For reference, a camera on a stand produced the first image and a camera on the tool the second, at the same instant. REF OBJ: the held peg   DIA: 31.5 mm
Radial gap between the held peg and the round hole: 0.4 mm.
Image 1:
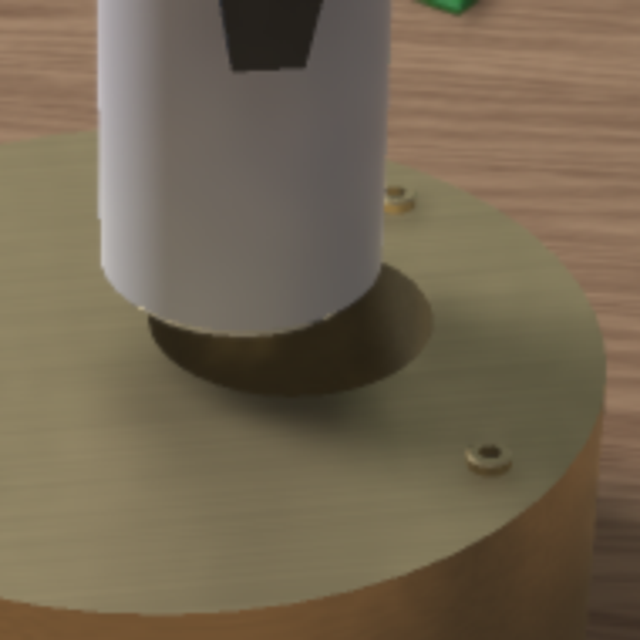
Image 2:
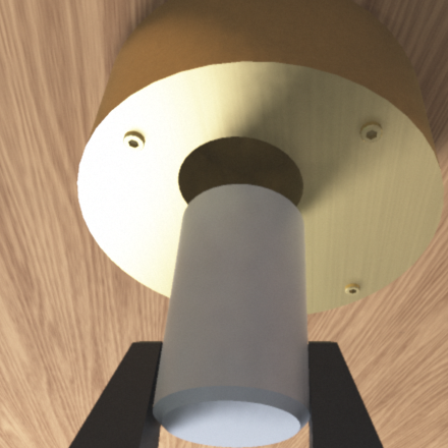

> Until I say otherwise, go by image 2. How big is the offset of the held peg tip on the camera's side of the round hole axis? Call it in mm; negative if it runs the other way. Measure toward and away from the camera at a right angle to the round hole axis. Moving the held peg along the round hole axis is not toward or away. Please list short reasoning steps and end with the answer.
Image 2: tip at (244, 223), round hole at (241, 187)
Image 1: tip at (241, 269), round hole at (290, 317)
Let g be the gap along the axis, d the offset away from image 2's camera, and s the offset to the right in image 2
s ≈ 1.4 mm
In image 2 it looks 9.0 mm out along the axis: 0.7 g + 0.72 d - 0.01 s = 9.0
In image 1 it looks -5.6 mm across the axis (right is positive): -1.0 d + 0.01 s = -5.6
Solving: g = 7.1 mm, d = 5.6 mm
Answer: -5.6
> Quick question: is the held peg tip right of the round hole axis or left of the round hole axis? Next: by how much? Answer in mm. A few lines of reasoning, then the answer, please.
Tip at (244, 223), round hole at (241, 187)
Gap along the axis ≈ 7.1 mm
Pushed straight in, it lands at (245, 203)
Its miss has a component of 5.2 px right
Scale that way ≈ 3.81 px/mm
Offset = 5.2 / 3.81 = 1.4 mm
Answer: right, 1.4 mm
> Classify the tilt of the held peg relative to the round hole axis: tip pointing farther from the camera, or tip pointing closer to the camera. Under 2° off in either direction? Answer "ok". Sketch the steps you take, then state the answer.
Tip at (244, 223)
50 mm back along its center line: (232, 407)
If it were straight, that would be at (232, 407)
The difference has a component of 0.0 px farther from the camera
At about 1.79 px/mm, that's 0.0 / 1.79 = 0.0 mm
Its back end leans asin(0.0 / 50) = 0° that way
Answer: ok
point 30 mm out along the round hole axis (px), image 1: (295, 82)
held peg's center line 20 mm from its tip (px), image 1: (243, 112)
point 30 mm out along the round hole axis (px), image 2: (234, 282)
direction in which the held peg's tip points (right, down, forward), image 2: [0.00, -0.83, 0.55]
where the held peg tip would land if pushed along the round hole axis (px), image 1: (240, 323)
